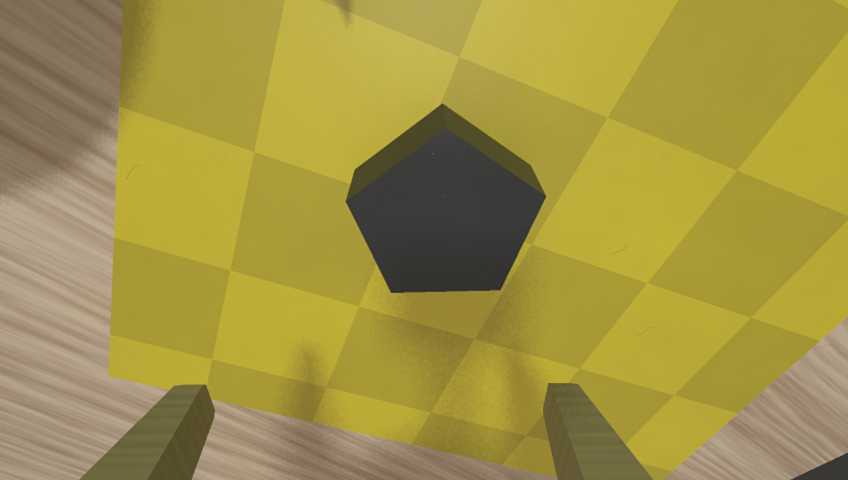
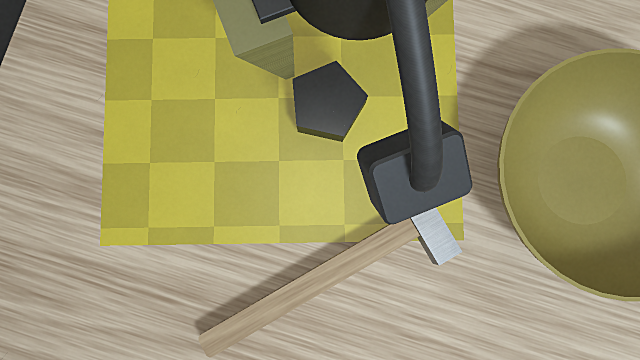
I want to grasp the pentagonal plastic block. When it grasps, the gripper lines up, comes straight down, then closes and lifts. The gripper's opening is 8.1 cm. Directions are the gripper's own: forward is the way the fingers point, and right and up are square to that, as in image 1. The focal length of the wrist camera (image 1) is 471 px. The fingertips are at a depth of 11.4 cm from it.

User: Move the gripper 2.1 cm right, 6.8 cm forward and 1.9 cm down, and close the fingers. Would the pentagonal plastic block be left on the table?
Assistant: Yes.
